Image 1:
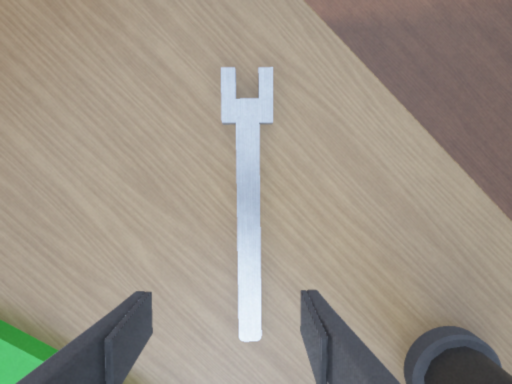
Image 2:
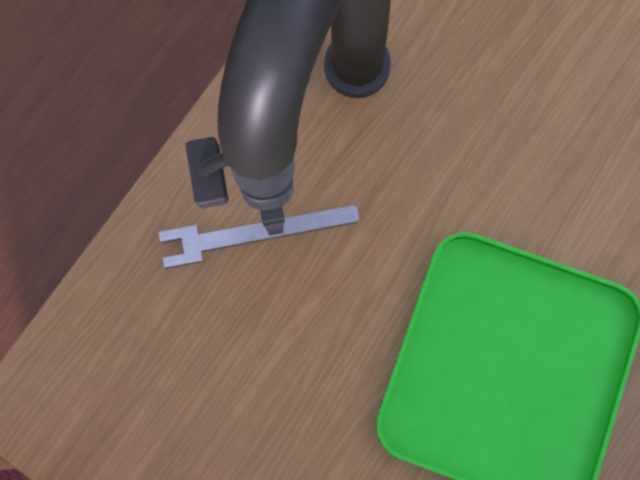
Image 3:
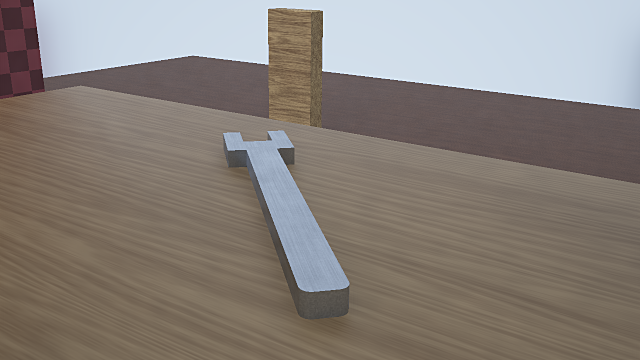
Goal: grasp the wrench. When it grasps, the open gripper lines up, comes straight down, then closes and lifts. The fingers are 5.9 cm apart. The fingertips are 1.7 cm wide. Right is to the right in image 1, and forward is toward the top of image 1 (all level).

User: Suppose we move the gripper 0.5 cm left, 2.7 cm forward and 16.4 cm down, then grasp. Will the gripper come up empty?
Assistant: Yes.

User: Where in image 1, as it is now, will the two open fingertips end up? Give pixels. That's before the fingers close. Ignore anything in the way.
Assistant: [203, 202] and [266, 202]

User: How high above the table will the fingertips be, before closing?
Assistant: 1.7 cm
